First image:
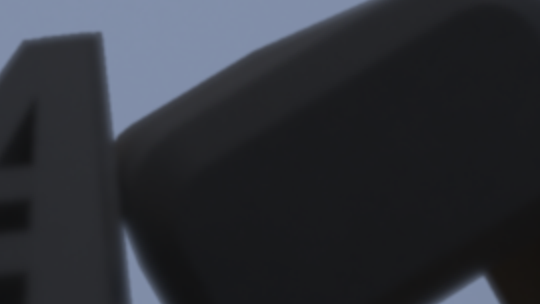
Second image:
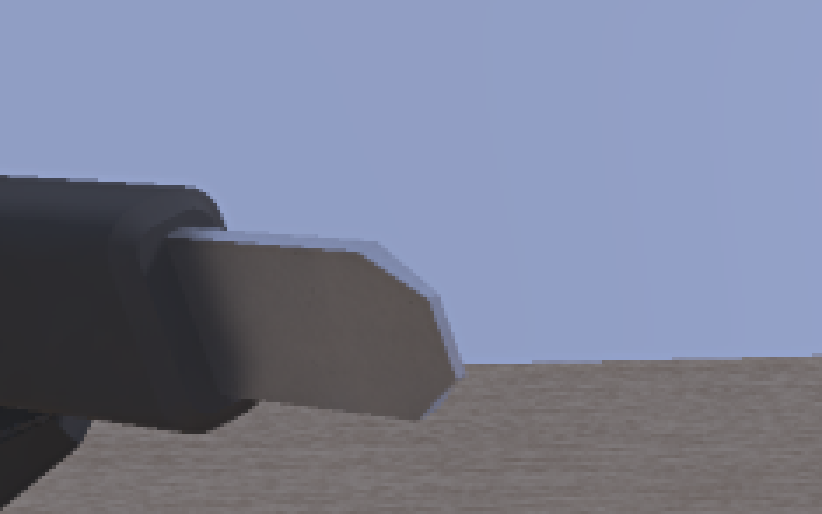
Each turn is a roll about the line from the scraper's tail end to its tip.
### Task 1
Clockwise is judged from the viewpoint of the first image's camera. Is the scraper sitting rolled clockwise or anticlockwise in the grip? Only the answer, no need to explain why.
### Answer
Anticlockwise
